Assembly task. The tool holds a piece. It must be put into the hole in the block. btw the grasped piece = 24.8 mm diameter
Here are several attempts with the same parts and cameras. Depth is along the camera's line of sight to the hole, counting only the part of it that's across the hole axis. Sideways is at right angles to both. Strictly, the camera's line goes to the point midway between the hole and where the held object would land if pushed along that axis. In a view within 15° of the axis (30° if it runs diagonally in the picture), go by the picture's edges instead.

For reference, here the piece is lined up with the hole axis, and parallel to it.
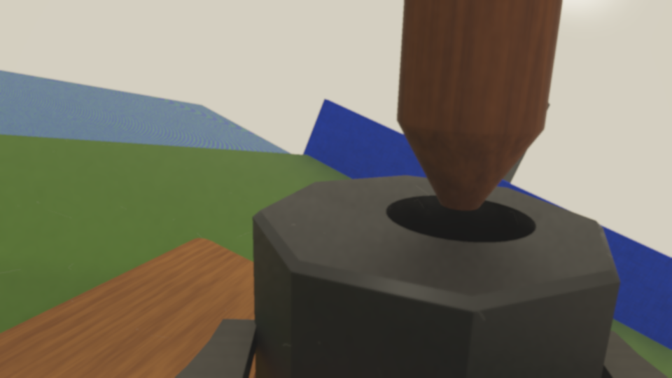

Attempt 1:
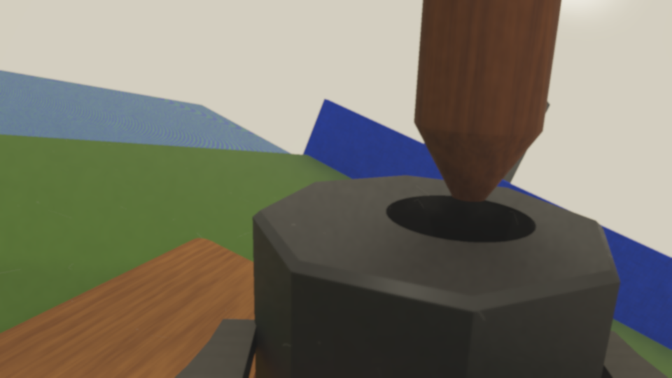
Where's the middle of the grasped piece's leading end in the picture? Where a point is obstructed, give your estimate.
(468, 196)

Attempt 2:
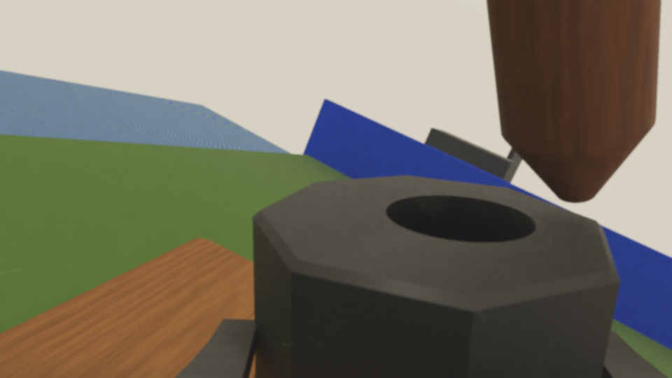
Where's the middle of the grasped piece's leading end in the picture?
(575, 193)

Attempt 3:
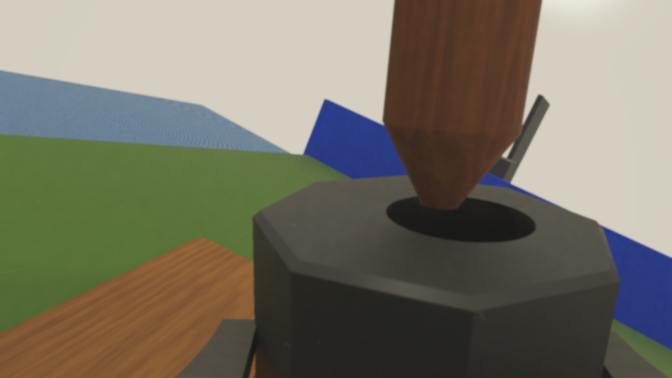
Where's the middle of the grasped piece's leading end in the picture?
(439, 204)

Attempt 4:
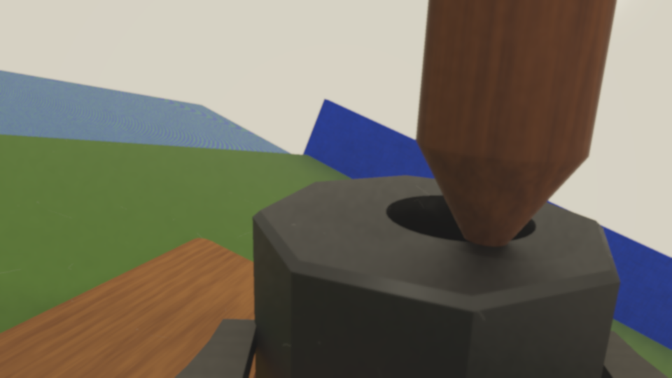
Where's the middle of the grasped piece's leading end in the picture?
(485, 238)

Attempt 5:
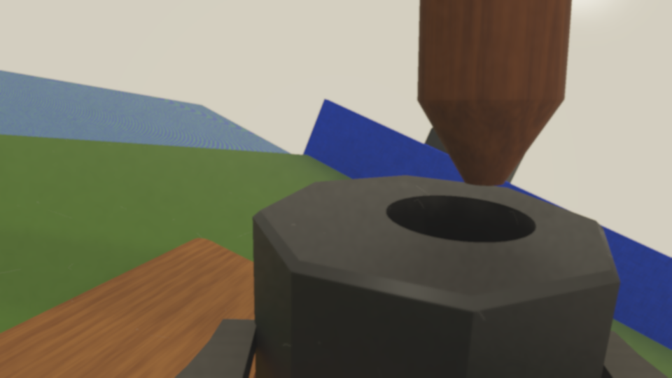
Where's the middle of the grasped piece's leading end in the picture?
(483, 182)

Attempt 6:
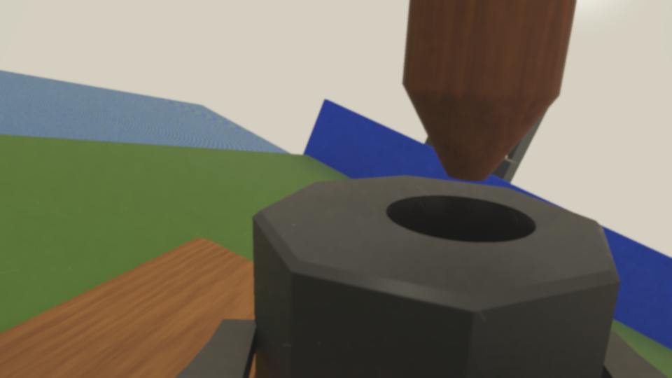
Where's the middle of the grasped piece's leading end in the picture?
(466, 175)

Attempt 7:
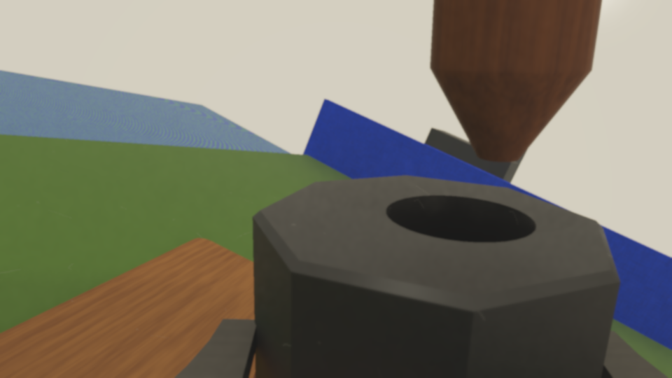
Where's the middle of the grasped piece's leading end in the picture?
(498, 157)
